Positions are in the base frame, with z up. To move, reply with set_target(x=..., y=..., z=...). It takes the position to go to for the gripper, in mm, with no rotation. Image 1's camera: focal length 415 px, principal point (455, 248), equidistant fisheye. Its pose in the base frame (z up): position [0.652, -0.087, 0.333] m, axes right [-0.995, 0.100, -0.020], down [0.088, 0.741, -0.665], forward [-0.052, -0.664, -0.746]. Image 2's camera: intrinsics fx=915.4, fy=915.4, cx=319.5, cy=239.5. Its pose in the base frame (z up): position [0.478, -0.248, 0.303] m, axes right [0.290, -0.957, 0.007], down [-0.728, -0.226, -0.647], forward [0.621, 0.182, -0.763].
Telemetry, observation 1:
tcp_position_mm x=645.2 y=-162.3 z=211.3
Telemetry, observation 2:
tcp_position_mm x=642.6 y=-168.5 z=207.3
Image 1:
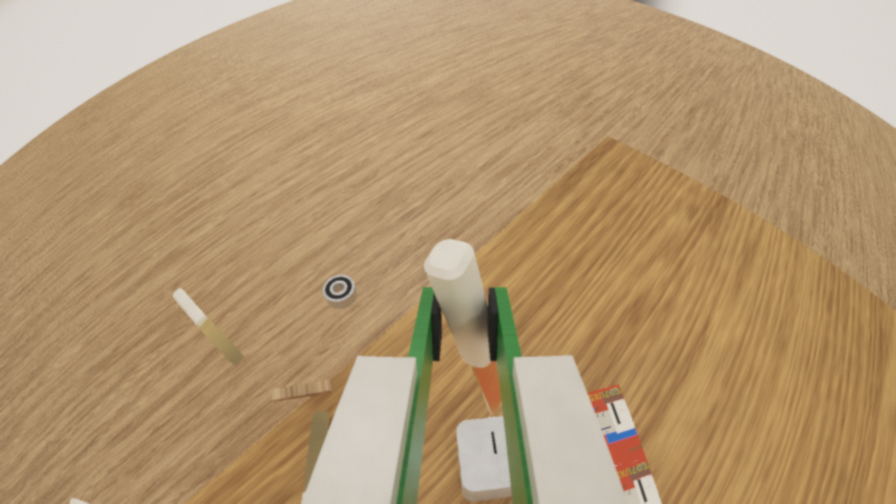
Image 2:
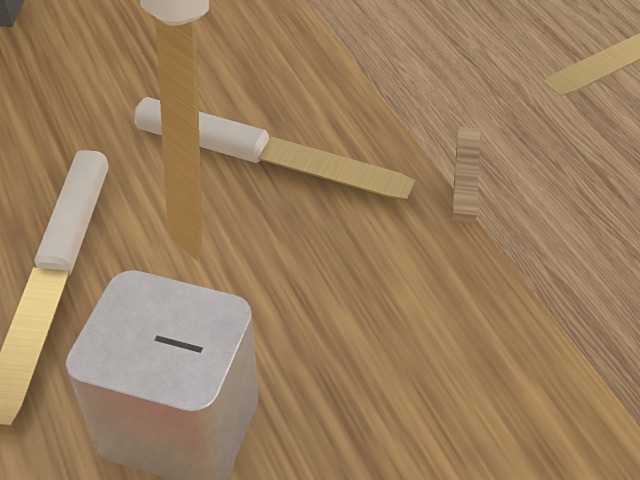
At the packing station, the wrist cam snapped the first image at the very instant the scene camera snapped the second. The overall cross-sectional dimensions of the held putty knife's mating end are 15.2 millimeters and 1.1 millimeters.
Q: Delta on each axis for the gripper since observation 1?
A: x=-2.6 y=-6.2 z=-4.0
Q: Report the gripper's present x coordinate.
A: 642.6 mm
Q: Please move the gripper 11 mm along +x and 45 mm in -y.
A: set_target(x=653.6, y=-213.5, z=207.3)
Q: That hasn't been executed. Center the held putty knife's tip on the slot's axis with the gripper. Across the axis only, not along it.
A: set_target(x=643.0, y=-160.3, z=207.3)
